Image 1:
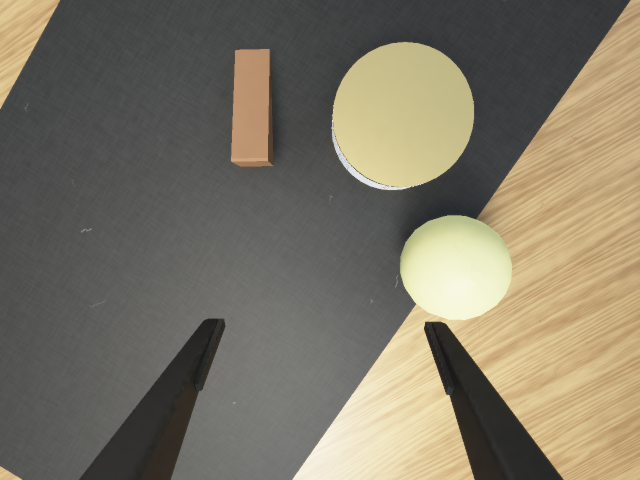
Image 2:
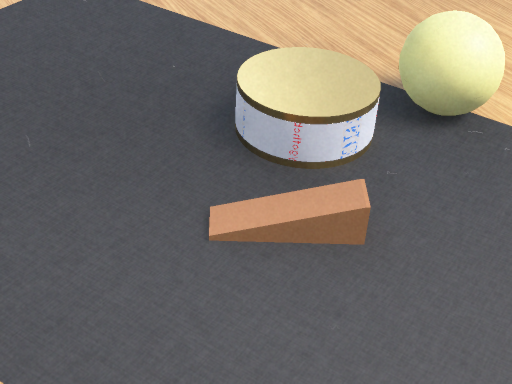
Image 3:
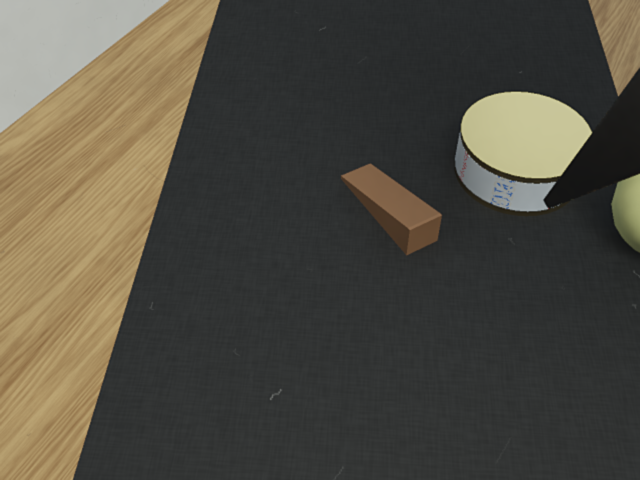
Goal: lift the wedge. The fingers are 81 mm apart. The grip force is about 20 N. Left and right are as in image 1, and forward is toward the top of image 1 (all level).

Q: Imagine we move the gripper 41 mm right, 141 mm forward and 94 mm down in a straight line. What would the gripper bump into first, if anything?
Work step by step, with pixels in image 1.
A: Path of the gripper's tip: [324, 323] to [387, 64]
Height above the table: 110 mm to 16 mm
After 139 mm, a finger hits the can at [449, 103].
Answer: The can
